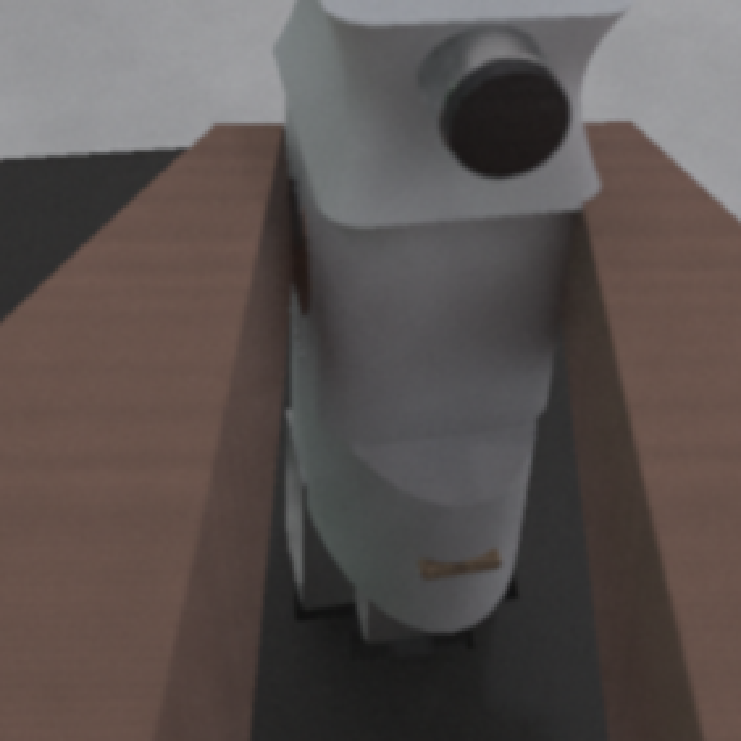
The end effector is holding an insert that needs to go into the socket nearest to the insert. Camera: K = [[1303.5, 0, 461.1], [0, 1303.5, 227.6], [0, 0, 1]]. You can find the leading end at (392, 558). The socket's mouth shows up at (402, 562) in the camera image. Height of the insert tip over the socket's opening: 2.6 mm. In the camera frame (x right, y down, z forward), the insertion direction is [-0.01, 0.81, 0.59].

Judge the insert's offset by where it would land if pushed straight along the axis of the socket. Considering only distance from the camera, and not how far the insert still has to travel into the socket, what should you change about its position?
Move it farther from the camera
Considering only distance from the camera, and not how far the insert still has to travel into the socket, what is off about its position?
It is too close to the camera
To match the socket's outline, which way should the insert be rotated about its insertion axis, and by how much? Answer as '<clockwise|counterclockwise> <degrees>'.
clockwise 7.2
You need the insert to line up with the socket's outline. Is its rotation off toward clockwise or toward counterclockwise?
It's off toward counterclockwise.
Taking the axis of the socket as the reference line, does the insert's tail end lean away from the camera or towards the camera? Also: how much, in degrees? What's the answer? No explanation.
away, 0.4 degrees
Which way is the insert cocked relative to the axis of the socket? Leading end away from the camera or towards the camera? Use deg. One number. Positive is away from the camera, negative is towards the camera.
-0.4
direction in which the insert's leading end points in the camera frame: [-0.08, 0.81, 0.58]
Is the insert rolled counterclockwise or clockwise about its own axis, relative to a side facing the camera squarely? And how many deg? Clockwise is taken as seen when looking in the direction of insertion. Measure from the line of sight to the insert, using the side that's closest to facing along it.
counterclockwise, 15.5 degrees
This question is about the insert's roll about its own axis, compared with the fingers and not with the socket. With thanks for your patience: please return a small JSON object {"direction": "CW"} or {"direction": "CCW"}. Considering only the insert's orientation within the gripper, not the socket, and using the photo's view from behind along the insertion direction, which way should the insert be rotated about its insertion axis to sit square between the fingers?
{"direction": "CW"}
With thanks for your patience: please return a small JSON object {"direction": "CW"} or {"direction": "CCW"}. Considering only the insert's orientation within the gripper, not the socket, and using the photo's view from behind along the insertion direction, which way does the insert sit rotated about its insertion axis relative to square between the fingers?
{"direction": "CCW"}
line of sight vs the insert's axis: 40.2 degrees
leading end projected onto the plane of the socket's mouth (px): (393, 575)
